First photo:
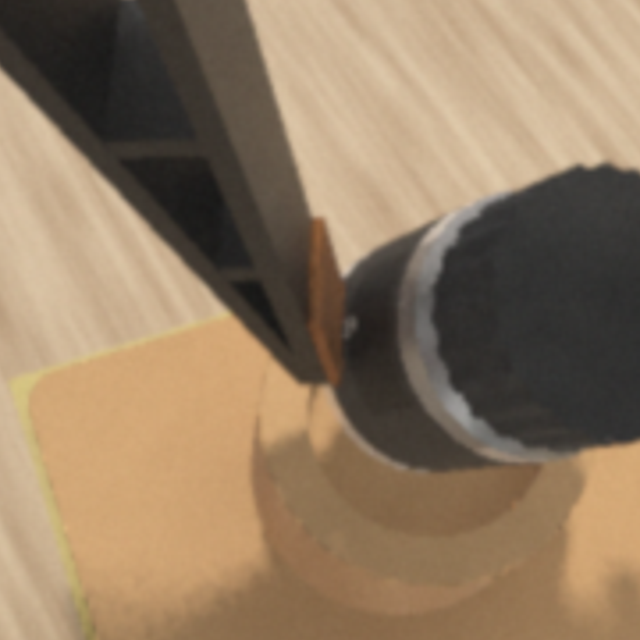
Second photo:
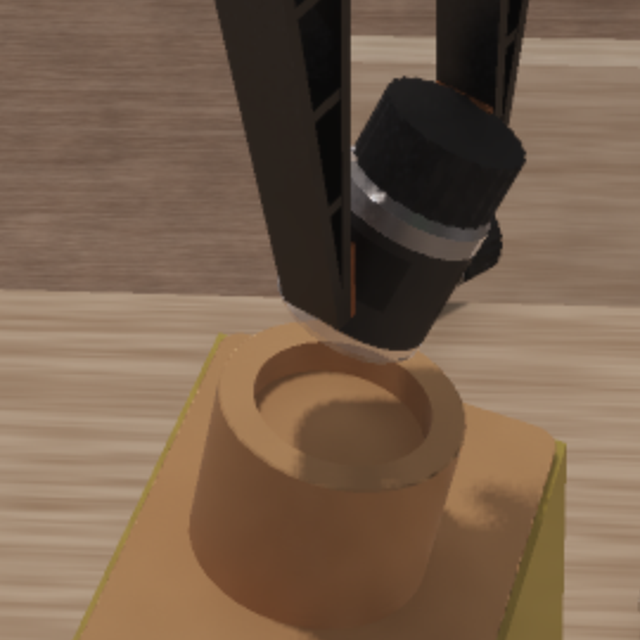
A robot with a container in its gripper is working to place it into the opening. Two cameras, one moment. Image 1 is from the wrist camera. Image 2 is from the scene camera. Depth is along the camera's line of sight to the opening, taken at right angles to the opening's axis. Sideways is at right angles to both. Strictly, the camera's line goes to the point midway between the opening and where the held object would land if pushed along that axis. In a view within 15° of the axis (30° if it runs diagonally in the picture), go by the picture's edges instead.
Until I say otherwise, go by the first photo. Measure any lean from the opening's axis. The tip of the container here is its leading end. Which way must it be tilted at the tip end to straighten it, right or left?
right
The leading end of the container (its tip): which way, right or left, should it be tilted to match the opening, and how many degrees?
Right, 19.0°
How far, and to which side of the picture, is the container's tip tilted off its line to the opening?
19.0° to the left
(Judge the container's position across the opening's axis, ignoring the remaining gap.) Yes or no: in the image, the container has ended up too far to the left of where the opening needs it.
Yes
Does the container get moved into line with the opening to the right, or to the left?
right
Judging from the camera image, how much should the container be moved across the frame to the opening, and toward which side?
4.8 mm toward the right
